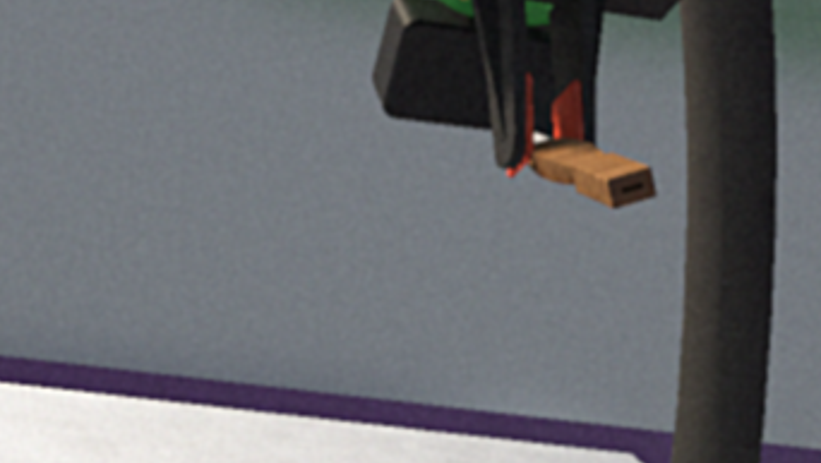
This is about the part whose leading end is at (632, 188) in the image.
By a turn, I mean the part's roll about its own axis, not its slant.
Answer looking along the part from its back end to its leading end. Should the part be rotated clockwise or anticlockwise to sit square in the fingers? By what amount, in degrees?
23 deg anticlockwise
